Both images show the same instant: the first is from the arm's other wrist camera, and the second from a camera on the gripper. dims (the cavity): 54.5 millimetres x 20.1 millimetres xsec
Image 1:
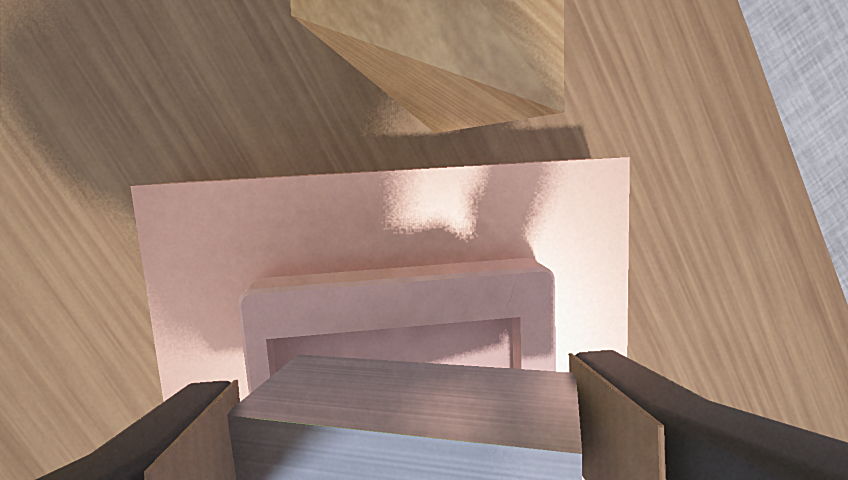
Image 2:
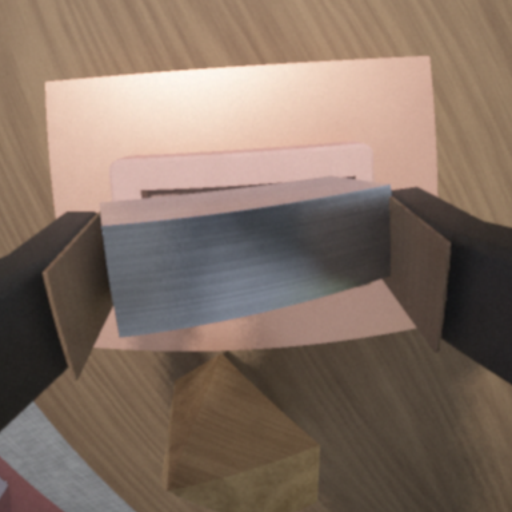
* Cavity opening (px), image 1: (399, 372)
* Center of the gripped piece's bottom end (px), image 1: (428, 409)
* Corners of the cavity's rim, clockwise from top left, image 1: (265, 339), (520, 316), (522, 402), (276, 428)
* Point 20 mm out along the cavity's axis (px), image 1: (404, 420)
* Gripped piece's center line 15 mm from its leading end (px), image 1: (404, 458)
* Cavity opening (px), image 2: (250, 224)
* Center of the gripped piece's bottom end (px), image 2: (227, 232)
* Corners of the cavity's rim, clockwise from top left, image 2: (140, 190), (356, 175), (358, 251), (148, 265)
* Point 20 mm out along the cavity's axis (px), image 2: (250, 248)
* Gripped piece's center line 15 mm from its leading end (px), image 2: (252, 249)
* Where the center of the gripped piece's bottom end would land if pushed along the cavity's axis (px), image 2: (230, 218)
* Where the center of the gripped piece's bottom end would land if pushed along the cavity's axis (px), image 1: (421, 378)
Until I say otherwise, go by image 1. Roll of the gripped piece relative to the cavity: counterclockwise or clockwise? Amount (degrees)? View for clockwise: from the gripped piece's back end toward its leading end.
0 degrees
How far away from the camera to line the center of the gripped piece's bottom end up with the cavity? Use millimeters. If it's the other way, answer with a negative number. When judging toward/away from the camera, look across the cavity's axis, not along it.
-2.3
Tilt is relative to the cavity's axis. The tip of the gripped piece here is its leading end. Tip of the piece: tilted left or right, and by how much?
Right by 21°
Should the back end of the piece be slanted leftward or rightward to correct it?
It should be slanted rightward.
